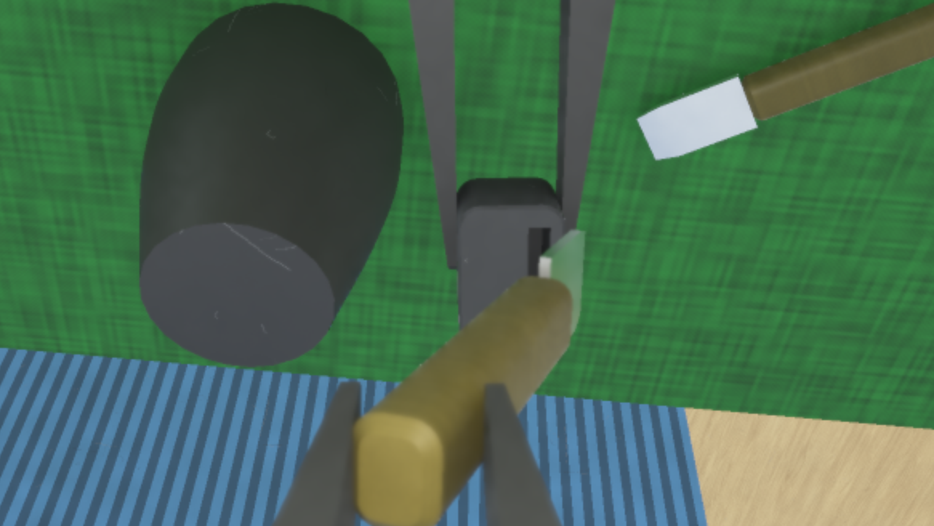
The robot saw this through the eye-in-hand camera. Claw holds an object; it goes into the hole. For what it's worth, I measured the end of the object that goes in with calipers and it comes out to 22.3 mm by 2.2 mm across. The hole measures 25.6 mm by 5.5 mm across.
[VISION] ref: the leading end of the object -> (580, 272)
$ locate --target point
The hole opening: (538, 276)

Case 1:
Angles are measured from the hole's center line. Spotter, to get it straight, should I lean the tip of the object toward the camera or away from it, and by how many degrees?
Toward the camera, 14°

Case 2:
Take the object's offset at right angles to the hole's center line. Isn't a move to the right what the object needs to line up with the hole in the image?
No

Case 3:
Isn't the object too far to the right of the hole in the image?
Yes

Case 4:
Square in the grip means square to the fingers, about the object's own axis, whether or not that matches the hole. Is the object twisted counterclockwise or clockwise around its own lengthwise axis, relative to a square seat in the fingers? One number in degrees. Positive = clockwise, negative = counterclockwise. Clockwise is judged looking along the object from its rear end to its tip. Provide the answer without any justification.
1

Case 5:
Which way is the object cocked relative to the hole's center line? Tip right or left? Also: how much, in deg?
right, 16°

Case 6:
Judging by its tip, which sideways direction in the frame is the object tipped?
Right

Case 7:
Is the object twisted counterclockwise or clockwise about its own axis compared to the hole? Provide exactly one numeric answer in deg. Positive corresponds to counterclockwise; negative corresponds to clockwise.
-2

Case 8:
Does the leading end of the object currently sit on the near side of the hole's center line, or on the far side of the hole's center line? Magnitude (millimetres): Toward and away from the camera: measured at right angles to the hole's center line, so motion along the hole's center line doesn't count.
near side, 8.0 mm

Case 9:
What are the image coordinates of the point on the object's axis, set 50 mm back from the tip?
(523, 334)

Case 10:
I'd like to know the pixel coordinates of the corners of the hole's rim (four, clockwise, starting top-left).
(528, 227), (550, 227), (549, 322), (527, 323)

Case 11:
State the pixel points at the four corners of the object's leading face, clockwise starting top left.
(580, 230), (585, 231), (580, 314), (575, 313)

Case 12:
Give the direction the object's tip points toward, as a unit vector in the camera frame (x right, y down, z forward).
[0.35, -0.19, 0.92]

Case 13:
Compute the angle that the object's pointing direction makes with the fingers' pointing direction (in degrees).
21°

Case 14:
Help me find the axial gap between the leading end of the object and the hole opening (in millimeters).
23.5 mm

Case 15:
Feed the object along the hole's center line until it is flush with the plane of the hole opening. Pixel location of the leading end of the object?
(568, 236)
